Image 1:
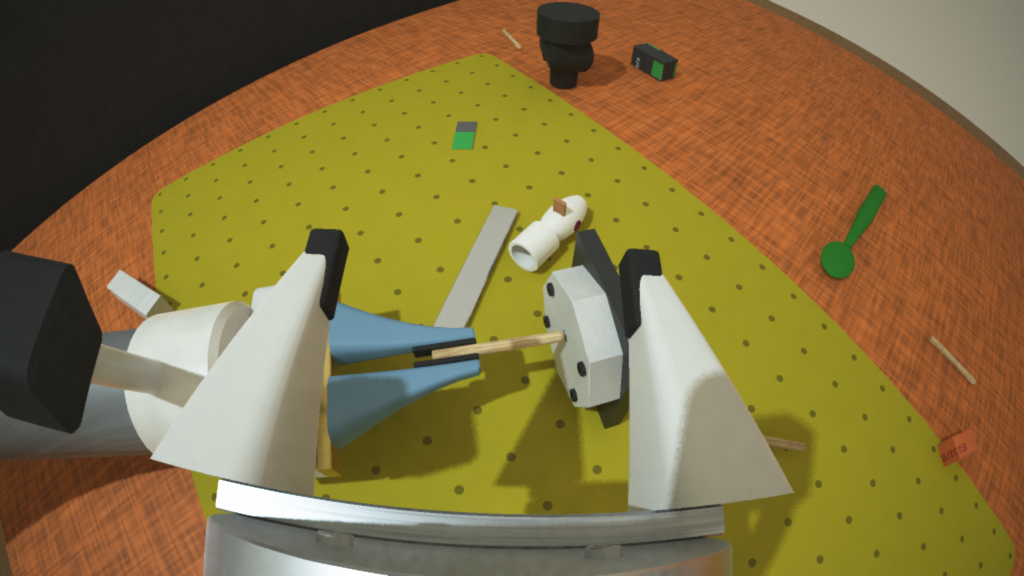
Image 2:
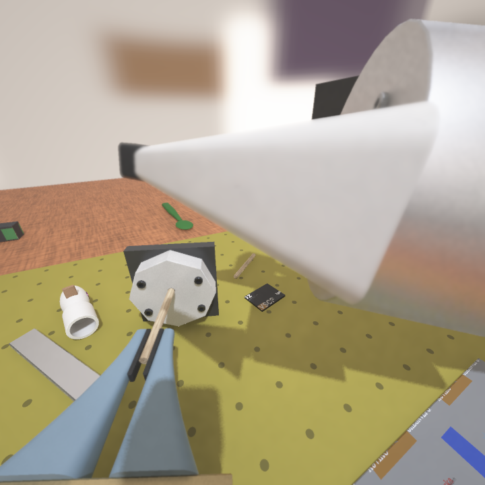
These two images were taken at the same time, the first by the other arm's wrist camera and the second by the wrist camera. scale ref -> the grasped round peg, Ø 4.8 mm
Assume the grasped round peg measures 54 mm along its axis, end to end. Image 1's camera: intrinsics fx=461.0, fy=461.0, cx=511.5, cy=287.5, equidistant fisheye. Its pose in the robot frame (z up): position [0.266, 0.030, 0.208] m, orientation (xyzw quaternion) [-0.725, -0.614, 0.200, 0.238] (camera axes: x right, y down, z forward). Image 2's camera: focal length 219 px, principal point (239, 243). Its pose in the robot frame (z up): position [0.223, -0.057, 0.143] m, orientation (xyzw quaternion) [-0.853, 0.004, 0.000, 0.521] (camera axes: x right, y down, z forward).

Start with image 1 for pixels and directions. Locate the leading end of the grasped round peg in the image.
(563, 335)

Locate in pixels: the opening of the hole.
(565, 336)

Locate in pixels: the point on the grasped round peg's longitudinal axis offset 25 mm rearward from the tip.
(504, 345)

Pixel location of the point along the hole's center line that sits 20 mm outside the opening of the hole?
(519, 347)

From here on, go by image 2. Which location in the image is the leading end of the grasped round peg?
(171, 289)

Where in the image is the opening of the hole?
(171, 291)

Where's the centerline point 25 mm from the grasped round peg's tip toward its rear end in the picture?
(161, 315)

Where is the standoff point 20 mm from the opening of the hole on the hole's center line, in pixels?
(166, 311)

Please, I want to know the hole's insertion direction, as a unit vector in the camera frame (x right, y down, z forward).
[-0.11, -0.45, 0.88]

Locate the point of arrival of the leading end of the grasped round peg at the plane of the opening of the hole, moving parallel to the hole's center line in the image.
(172, 288)

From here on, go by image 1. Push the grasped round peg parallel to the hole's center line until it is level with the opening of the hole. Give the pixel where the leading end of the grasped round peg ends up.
(566, 335)

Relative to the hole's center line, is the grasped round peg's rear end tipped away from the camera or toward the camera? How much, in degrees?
2° away

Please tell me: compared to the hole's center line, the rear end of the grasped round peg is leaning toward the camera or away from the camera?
Away

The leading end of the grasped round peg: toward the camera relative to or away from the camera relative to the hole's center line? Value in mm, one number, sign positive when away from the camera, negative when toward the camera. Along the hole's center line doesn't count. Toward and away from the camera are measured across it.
-2.3

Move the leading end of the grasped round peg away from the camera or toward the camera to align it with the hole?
Away

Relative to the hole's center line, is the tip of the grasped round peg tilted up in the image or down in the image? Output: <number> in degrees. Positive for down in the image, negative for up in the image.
+4
